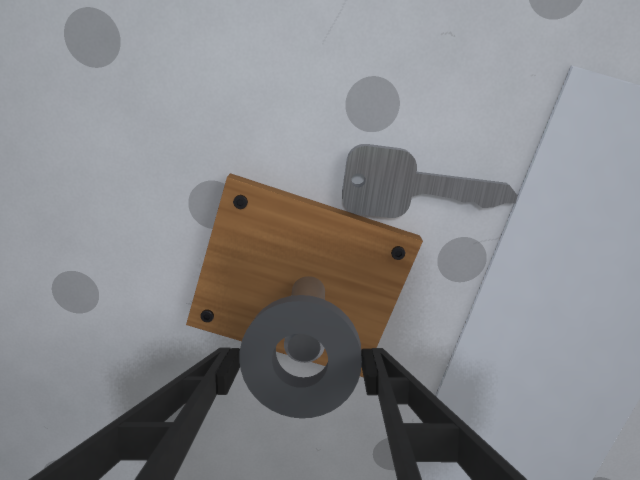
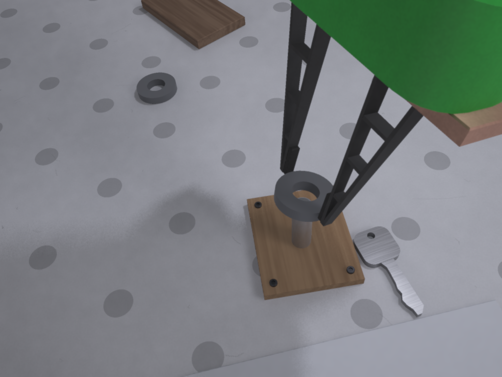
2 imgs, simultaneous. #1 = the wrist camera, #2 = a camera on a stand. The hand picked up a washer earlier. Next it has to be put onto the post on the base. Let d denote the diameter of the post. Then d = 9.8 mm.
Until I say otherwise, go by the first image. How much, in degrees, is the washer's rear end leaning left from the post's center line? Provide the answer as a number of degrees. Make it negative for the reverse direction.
4

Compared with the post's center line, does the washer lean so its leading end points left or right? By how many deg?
Right, 4°

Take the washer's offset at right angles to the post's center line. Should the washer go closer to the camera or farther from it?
Farther

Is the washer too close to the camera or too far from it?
Too close

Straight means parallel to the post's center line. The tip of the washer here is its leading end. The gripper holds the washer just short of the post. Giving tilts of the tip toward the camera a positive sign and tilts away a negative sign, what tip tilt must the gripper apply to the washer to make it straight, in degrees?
+11°

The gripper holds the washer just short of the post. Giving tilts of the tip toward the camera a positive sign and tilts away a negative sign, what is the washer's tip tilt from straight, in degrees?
-11°
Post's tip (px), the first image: (304, 347)
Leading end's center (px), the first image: (302, 351)
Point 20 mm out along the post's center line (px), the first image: (299, 401)
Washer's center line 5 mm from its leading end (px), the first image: (300, 360)
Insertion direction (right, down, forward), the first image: [0.01, -0.34, 0.94]
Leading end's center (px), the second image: (303, 199)
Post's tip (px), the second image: (302, 204)
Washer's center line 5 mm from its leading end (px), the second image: (305, 191)
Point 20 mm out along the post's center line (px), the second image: (303, 176)
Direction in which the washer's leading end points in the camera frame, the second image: [-0.08, 0.72, 0.69]
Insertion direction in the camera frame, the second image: [0.07, 0.62, 0.78]
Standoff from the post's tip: 2.9 mm
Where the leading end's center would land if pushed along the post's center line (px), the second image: (303, 203)
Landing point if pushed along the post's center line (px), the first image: (303, 345)

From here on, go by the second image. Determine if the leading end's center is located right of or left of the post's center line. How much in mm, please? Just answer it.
Right, 0.5 mm

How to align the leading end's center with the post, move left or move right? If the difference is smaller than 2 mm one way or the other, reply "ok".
ok
